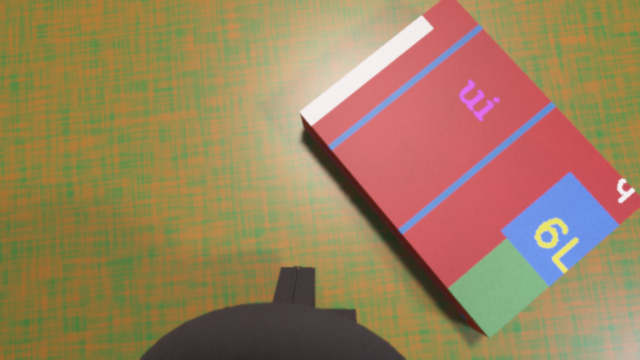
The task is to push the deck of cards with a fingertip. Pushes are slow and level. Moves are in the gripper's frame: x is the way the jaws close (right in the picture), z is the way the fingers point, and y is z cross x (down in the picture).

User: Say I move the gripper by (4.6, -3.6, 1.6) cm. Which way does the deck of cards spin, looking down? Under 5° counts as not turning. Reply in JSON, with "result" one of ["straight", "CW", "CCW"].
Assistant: {"result": "straight"}
